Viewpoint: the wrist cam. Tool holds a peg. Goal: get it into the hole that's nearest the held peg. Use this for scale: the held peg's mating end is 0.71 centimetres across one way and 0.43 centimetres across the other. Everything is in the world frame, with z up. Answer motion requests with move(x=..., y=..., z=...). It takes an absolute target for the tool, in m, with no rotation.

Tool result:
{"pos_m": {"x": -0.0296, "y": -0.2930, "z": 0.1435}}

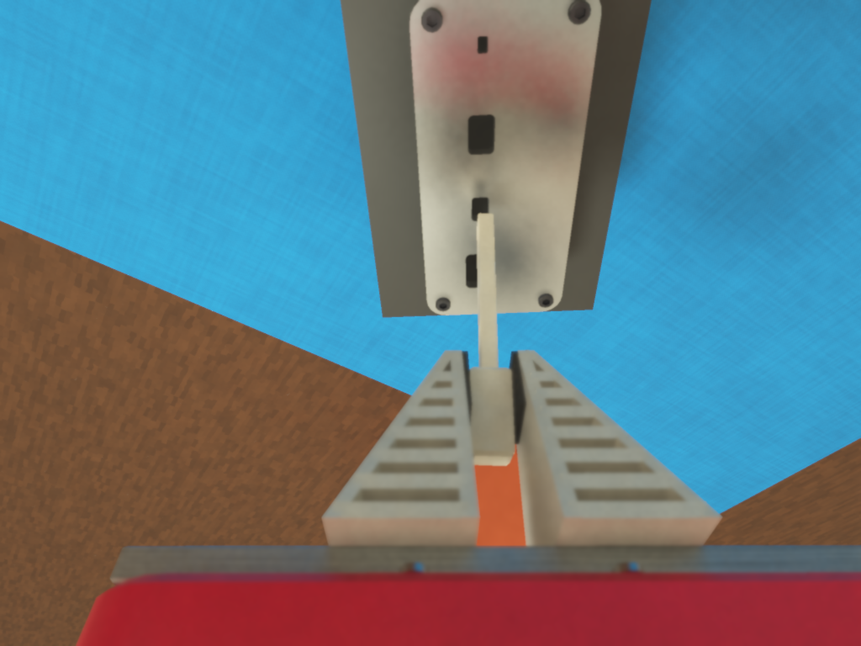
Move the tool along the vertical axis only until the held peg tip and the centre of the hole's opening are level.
move(x=-0.0296, y=-0.2930, z=0.1345)

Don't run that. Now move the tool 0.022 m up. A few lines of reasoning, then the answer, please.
Now at {"x": -0.0296, "y": -0.2930, "z": 0.1435}
Move by {"x": 0.0000, "y": 0.0000, "z": 0.0220}
x: -0.0296 + 0.0000 = -0.0296
y: -0.2930 + 0.0000 = -0.2930
z: 0.1435 + 0.0220 = 0.1655
Answer: move(x=-0.0296, y=-0.2930, z=0.1655)
